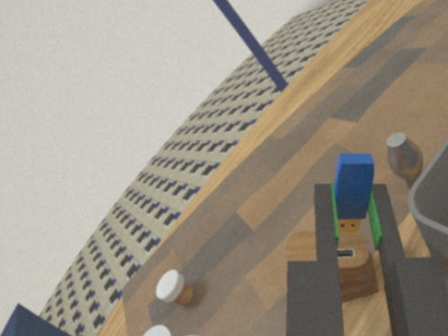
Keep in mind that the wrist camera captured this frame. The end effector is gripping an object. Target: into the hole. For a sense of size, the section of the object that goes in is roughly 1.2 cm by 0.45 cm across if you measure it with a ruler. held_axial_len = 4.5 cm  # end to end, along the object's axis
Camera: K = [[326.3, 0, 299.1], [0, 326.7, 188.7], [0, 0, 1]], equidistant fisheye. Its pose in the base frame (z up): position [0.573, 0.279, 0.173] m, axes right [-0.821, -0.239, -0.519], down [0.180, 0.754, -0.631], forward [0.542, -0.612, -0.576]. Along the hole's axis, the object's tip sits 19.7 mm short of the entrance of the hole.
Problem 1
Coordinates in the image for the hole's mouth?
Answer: (342, 253)
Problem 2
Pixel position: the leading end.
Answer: (346, 229)
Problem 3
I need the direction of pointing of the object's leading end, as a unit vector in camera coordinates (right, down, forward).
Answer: [0.00, 0.74, 0.67]
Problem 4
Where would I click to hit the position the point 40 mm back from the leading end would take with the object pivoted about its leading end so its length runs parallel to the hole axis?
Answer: (351, 168)
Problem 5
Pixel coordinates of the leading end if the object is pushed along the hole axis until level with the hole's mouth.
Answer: (343, 252)
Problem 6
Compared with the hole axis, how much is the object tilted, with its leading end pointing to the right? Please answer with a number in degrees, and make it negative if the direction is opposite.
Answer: -2
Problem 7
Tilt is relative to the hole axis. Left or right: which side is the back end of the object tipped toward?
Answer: Right
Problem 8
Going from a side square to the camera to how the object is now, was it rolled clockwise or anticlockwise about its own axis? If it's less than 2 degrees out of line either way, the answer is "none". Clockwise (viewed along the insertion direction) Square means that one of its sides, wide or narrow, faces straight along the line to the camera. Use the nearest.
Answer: anticlockwise
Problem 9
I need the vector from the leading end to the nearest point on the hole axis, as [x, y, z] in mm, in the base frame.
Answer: [0.5, 0.7, 0.3]
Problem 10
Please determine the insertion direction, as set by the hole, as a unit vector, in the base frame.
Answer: [0.46, 0.14, -0.88]
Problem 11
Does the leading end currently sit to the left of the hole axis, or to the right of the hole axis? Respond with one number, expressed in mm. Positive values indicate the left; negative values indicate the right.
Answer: -1
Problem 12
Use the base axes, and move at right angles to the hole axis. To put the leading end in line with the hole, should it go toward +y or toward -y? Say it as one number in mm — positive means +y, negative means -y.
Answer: 1
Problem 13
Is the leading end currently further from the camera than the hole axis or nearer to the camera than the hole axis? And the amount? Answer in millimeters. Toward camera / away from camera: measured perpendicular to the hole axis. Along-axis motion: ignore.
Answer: further, 1 mm
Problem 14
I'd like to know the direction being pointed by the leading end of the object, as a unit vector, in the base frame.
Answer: [0.50, 0.14, -0.85]
